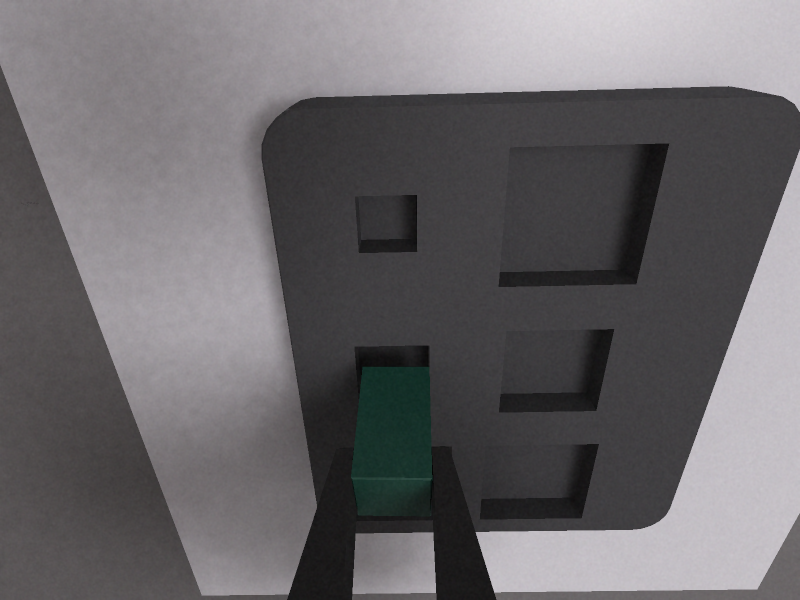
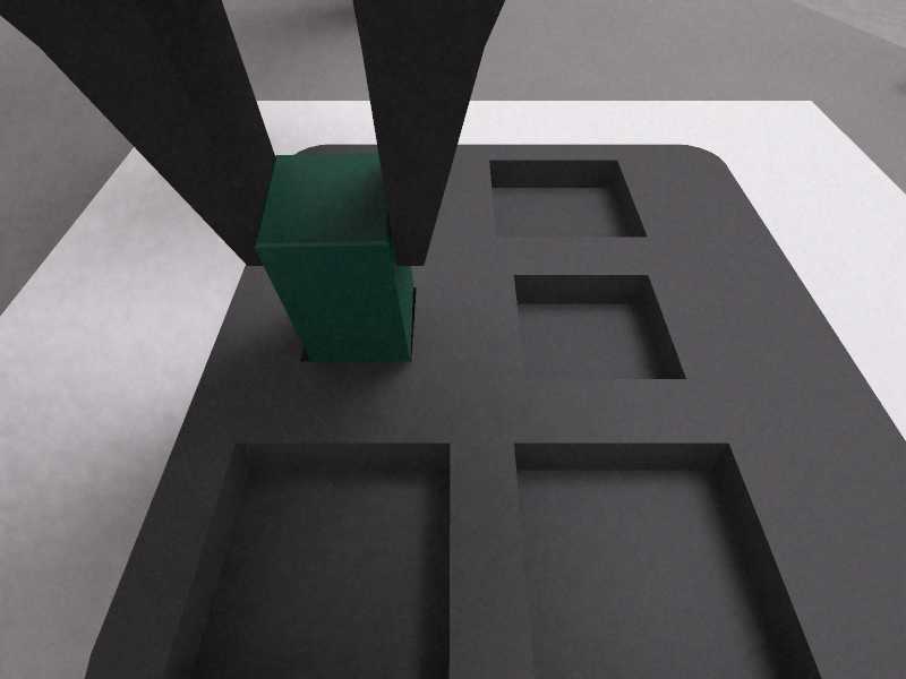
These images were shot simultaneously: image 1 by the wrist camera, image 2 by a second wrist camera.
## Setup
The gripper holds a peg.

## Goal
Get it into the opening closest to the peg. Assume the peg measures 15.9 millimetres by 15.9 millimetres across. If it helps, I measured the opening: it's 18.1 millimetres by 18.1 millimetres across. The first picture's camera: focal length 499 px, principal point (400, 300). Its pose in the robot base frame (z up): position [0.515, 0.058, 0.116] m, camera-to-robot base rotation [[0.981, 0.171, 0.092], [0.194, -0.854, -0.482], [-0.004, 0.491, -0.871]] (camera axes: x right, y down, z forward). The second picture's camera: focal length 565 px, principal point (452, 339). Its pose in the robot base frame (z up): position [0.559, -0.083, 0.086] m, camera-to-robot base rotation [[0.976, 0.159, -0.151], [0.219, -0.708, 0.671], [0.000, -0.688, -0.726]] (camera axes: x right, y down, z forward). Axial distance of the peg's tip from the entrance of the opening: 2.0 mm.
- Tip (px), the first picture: (397, 386)
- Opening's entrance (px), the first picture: (393, 375)
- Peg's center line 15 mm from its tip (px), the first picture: (395, 439)
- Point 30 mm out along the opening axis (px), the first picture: (390, 470)
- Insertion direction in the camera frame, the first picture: [0.00, -0.49, 0.87]
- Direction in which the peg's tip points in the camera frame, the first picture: [0.02, -0.66, 0.75]
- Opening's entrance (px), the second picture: (361, 322)
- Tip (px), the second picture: (365, 321)
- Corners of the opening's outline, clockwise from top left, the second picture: (318, 287), (416, 287), (411, 361), (299, 361)
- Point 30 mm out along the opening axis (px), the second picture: (335, 163)
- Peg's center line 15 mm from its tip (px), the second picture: (348, 265)
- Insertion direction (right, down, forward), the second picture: [0.00, 0.69, 0.73]
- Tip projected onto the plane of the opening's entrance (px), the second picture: (366, 330)
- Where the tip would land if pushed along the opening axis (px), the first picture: (397, 381)
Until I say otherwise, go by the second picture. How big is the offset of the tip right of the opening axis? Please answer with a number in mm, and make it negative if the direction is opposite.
0.5
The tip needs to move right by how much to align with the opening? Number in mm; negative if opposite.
-0.5
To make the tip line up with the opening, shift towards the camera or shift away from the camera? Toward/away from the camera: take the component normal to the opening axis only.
Away
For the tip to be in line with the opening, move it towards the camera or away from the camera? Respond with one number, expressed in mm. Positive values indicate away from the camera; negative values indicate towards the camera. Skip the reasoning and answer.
2.1
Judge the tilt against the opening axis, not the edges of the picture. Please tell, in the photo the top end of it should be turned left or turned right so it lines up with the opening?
right
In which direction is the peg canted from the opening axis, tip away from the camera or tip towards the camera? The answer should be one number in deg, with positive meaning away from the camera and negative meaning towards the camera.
12
